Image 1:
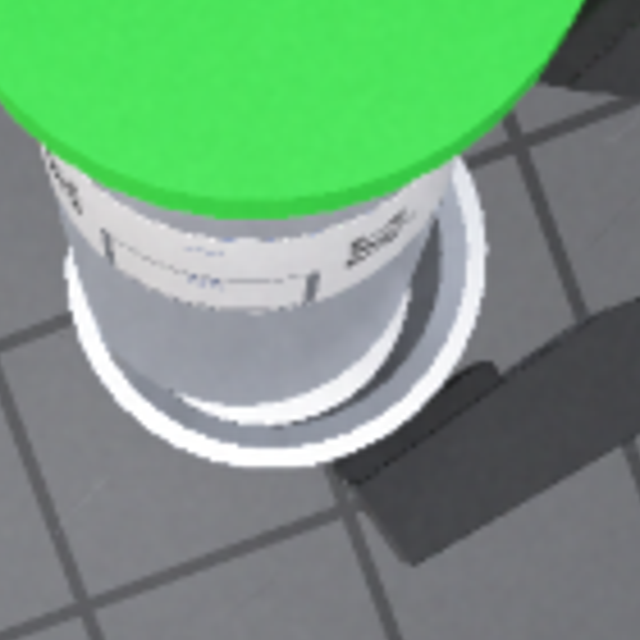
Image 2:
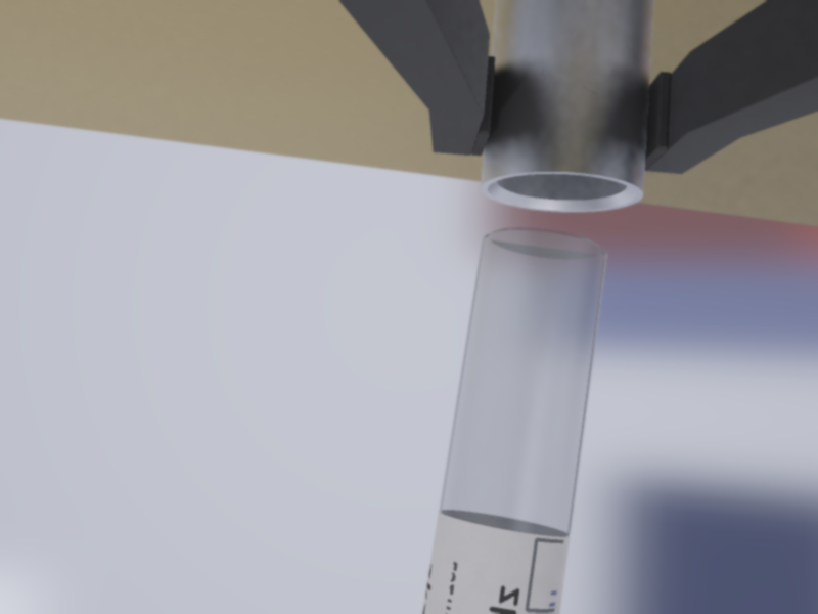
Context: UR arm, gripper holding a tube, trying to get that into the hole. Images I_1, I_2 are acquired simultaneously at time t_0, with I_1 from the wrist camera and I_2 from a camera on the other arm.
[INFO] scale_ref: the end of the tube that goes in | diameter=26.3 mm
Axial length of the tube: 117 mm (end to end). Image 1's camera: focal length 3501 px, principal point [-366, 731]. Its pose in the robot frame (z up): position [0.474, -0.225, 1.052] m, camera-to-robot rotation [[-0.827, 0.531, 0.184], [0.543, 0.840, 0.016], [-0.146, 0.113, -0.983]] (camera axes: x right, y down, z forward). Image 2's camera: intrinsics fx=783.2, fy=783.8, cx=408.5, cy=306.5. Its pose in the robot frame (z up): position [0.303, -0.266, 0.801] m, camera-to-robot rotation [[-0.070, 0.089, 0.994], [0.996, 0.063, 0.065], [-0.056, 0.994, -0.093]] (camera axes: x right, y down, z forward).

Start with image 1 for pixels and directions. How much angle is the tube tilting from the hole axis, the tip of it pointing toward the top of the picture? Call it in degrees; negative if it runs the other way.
-6

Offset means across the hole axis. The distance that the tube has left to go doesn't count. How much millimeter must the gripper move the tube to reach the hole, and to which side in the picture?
2.5 mm to the right

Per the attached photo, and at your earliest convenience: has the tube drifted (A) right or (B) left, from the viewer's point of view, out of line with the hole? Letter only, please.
B

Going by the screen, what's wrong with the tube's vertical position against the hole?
It's high

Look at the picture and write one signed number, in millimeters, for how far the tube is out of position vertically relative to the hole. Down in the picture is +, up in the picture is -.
-1.1 mm
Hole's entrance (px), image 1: [274, 260]
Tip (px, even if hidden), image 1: [243, 240]
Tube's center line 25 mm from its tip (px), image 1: [246, 187]
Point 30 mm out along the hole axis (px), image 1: [280, 243]
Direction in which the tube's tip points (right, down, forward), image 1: [0.16, 0.01, 0.99]
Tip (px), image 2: [544, 244]
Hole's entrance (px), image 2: [560, 193]
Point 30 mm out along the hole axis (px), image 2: [550, 335]
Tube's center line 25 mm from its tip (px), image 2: [527, 360]
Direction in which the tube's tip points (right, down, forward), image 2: [0.17, -0.97, 0.15]
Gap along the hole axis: 10.8 mm
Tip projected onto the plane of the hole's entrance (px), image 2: [547, 194]
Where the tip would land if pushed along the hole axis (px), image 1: [243, 246]
